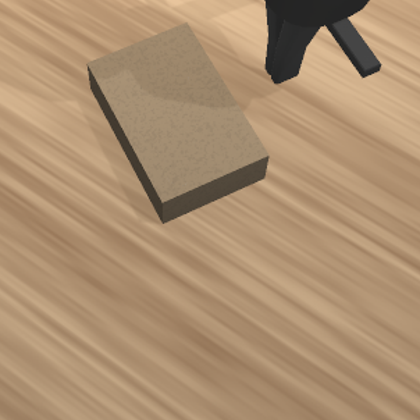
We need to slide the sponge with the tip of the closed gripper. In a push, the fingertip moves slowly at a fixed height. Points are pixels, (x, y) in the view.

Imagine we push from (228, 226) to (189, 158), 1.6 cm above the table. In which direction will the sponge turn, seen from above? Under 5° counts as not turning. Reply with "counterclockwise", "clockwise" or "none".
none
